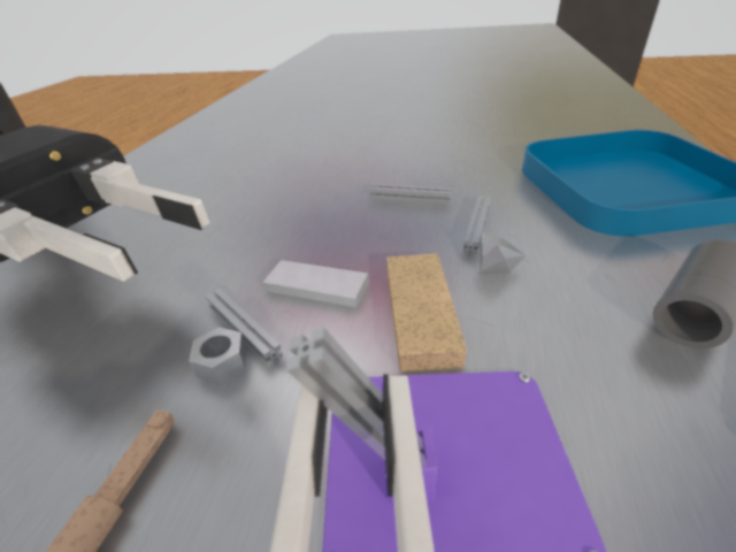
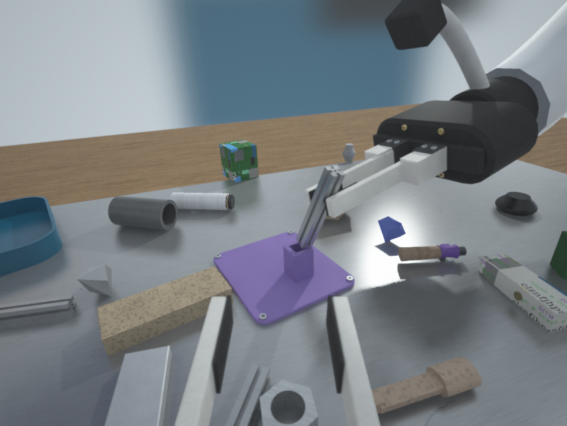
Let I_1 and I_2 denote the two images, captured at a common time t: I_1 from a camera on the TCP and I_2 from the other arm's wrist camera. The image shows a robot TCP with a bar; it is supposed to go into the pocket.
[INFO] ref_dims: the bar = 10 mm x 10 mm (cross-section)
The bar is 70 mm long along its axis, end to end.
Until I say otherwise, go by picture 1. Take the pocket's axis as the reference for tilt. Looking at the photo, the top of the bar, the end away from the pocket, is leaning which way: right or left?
left

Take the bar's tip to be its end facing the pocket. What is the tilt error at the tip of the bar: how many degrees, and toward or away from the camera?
8° away from the camera

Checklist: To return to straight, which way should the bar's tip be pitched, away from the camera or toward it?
The tip should be pitched 8° toward the camera.

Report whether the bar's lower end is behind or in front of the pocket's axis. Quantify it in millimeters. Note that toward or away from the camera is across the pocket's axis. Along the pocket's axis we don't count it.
in front, 5.4 mm

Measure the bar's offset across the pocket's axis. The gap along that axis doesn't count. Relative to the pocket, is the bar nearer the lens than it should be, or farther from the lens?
Nearer
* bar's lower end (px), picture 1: (410, 455)
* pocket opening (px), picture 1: (409, 444)
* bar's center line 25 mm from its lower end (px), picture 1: (381, 425)
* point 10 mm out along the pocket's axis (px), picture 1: (409, 429)
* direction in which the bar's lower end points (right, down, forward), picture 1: [0.45, 0.65, 0.61]
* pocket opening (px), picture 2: (298, 247)
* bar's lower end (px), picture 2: (304, 242)
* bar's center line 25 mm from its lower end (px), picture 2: (313, 220)
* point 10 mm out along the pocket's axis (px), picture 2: (298, 236)
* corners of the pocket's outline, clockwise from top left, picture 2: (288, 246), (300, 241), (308, 248), (296, 252)
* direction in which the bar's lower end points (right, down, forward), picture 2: [-0.24, 0.71, 0.66]
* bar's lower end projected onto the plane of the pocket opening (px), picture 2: (304, 245)
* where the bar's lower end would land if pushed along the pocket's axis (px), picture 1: (410, 459)

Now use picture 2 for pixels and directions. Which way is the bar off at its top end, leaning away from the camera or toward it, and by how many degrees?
Toward the camera, 17°

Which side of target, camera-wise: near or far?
Far.

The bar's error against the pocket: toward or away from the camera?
Away
